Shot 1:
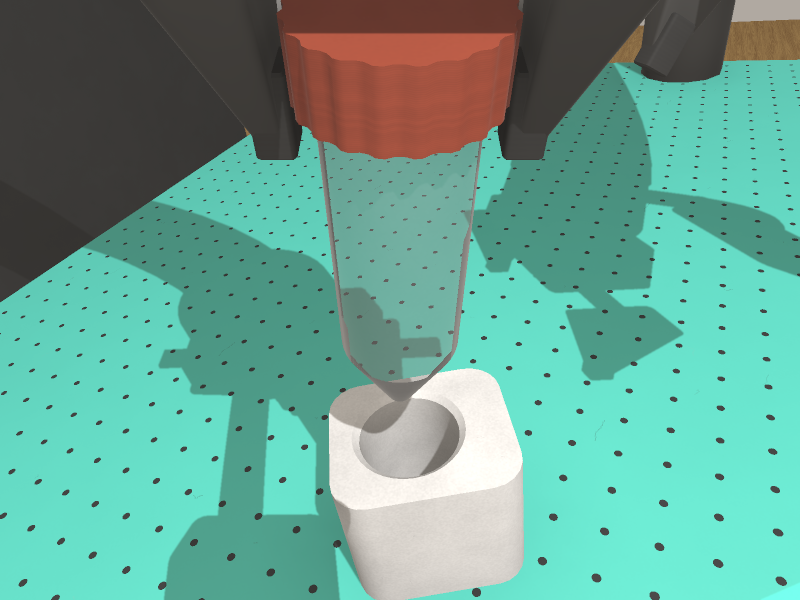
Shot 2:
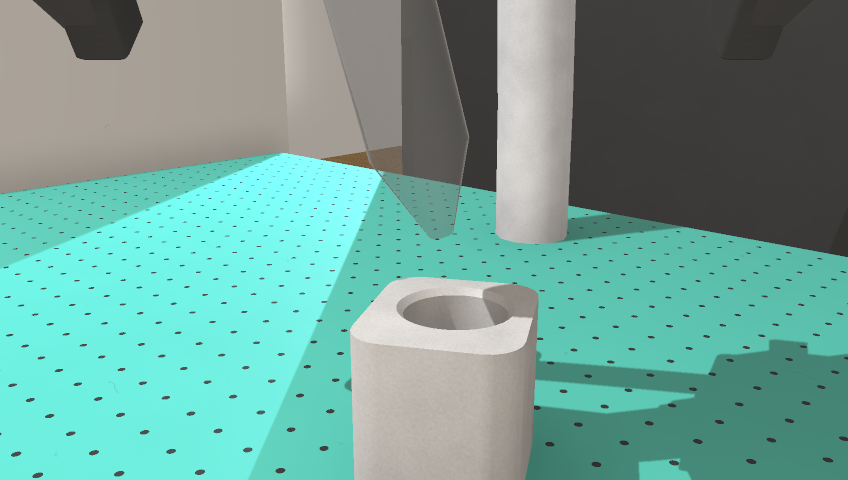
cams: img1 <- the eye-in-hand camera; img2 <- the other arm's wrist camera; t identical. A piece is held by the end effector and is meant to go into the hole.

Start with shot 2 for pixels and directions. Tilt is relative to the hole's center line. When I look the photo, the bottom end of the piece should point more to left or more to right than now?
left

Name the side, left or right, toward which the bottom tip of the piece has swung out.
right

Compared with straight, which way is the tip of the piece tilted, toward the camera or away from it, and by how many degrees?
Away from the camera, 3.3°

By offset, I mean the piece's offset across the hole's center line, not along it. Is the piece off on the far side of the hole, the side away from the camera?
Yes

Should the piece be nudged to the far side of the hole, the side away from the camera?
No

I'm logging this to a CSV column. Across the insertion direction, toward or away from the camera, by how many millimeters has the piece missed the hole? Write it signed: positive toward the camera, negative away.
-1.0

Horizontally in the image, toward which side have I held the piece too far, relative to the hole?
The left.

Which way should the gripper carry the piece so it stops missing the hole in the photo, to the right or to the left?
It should carry it to the right.

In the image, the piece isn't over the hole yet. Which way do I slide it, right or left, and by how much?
Right, 4.4 mm
